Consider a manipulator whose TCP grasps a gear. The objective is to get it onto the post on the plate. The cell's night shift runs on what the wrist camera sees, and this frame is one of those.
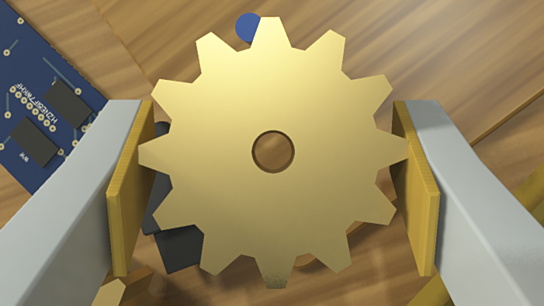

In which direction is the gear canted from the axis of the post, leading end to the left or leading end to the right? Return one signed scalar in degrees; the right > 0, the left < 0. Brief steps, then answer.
Leading end at (273, 151)
20 mm back along its center line: (273, 151)
If it were straight, that would be at (253, 151)
The difference has a component of 19.8 px to the right
At about 6.4 px/mm, that's 19.8 / 6.4 = 3.1 mm
Its tail end leans asin(3.1 / 20) = 9° that way, so its leading end points to the left
So: -9

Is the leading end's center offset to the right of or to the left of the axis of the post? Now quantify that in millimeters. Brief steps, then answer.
Leading end at (273, 151), post at (249, 27)
Gap along the axis ≈ 6.0 mm
Pushed straight on, it lands at (278, 150)
Its miss has a component of 28.9 px to the right
Scale that way ≈ 5.24 px/mm
Offset = 28.9 / 5.24 = 5.5 mm
So: Right, 5.5 mm

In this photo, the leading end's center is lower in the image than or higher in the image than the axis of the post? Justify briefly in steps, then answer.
Leading end at (273, 151), post at (249, 27)
Gap along the axis ≈ 6.0 mm
Pushed straight on, it lands at (278, 150)
Its miss has a component of 124.2 px toward the bottom of the picture
Scale that way ≈ 5.3 px/mm
Offset = 124.2 / 5.3 = 23.4 mm
So: Lower

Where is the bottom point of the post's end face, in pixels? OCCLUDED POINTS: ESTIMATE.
(249, 41)

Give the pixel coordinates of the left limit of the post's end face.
(235, 27)

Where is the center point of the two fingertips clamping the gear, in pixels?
(273, 135)

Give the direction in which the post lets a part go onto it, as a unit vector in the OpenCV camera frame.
[0.15, 0.06, 0.99]

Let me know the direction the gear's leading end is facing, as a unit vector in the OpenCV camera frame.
[0.00, 0.06, 1.00]

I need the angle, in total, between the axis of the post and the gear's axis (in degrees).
9 degrees
